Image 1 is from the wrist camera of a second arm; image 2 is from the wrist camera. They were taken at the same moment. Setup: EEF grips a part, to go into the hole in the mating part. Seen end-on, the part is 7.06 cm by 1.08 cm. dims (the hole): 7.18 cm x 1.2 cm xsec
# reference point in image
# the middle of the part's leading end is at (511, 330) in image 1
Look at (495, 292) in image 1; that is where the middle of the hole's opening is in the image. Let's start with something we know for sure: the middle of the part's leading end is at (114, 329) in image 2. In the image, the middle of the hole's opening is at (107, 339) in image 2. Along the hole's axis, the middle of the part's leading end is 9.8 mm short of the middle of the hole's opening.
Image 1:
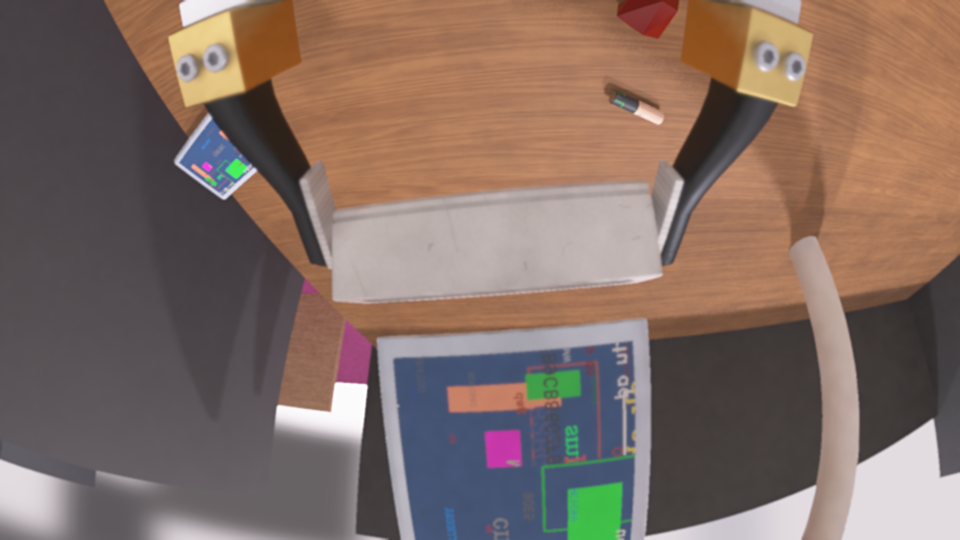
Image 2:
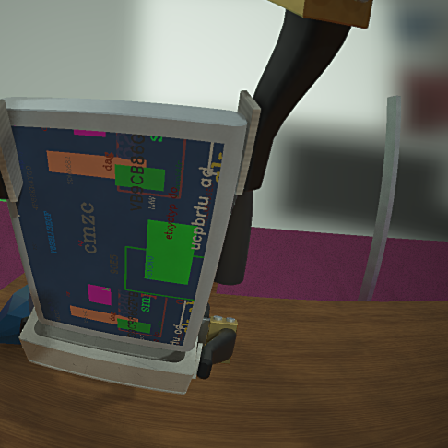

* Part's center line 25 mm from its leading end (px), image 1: (517, 424)
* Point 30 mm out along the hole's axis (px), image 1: (503, 408)
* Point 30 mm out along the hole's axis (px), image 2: (105, 300)
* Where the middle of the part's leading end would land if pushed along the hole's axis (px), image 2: (114, 341)
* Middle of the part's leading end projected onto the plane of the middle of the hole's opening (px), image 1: (508, 292)

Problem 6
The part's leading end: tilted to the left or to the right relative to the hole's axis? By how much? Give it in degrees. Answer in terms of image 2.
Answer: 0°

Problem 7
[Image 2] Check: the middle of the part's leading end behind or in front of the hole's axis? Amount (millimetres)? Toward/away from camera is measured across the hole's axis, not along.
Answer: 1 mm in front

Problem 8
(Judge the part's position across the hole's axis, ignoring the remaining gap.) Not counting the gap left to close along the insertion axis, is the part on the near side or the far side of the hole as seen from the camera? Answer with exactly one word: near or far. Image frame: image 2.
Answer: near

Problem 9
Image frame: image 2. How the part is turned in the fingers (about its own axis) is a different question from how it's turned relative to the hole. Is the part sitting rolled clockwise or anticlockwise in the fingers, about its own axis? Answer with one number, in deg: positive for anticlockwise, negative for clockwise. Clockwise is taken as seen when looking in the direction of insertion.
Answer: -13

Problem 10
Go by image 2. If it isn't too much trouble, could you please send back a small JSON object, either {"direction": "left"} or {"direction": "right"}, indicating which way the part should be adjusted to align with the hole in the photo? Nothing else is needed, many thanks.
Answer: {"direction": "left"}

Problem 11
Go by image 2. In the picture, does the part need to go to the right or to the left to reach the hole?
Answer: It needs to go to the left.
